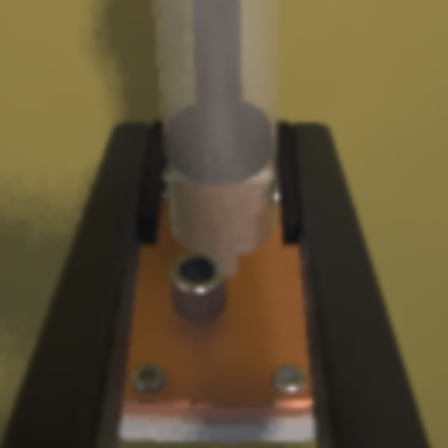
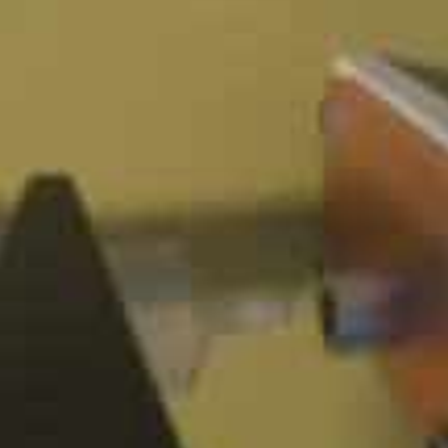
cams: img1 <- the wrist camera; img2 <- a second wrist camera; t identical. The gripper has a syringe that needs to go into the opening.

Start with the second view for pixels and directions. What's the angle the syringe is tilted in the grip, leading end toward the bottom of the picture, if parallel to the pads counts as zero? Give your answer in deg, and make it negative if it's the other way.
-1
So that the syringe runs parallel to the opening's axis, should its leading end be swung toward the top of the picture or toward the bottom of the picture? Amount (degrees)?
0°
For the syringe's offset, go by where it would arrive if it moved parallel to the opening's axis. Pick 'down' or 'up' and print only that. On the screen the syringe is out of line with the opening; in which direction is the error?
up
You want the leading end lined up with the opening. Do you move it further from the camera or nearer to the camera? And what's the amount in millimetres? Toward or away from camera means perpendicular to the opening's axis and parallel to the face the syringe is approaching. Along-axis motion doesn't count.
Further, 8.6 mm
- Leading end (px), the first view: [225, 269]
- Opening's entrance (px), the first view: [197, 269]
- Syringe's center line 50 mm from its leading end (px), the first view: [217, 44]
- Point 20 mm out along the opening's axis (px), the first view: [195, 199]
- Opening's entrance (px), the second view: [327, 316]
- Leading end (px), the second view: [286, 307]
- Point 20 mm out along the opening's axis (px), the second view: [182, 330]
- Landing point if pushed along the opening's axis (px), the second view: [343, 301]
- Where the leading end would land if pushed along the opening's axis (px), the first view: [225, 294]
